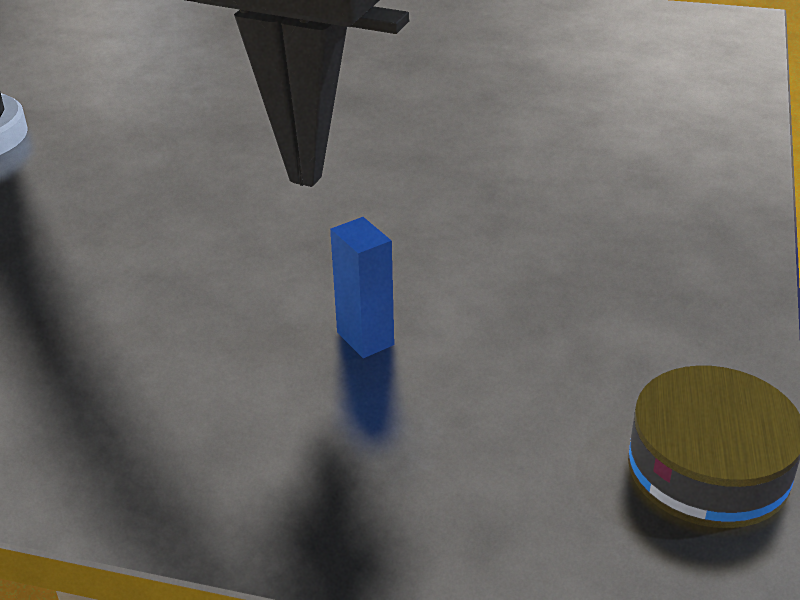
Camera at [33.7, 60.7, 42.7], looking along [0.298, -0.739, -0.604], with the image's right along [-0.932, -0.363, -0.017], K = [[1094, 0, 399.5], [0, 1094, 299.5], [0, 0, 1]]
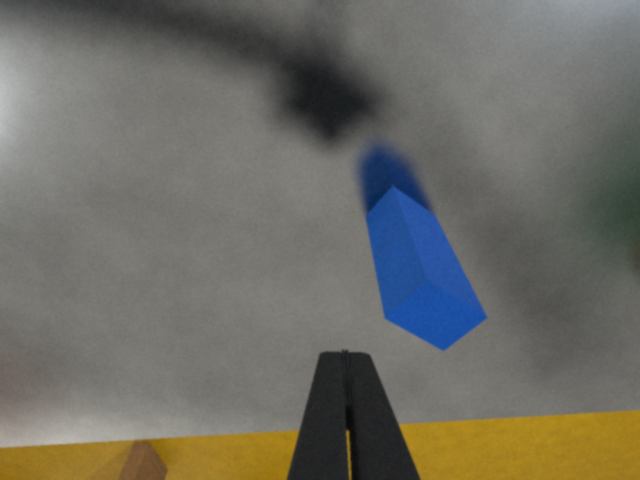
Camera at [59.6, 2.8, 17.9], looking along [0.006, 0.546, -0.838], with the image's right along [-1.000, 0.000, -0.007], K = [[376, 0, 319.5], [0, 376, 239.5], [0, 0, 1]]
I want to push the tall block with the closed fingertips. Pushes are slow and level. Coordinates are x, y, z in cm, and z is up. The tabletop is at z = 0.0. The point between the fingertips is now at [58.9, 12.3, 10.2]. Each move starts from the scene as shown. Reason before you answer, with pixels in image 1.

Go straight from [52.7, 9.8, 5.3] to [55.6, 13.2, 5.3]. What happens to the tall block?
Center of mass: [363, 288]
Path: [421, 249] to [355, 270]
The push is 5.3 cm up, and the edge of the base is 1.1 cm past the center of mass.
Tipping takes table friction over about 0.2, and most tables have more.
Answer: It starts to tip over.

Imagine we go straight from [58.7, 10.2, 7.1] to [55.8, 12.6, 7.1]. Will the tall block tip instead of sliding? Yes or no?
Center of mass: [363, 288]
Path: [327, 209] to [356, 239]
The push is 7.1 cm up, and the edge of the base is 1.5 cm past the center of mass.
Tipping takes table friction over about 0.2, and most tables have more.
Answer: Yes

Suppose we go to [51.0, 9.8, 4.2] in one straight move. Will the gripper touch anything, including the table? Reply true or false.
Path of the gripper's tip: [305, 181] to [448, 269]
Height above the table: 10.2 cm to 4.2 cm
After 4.3 cm, a finger hits the tall block at [364, 224].
Answer: true
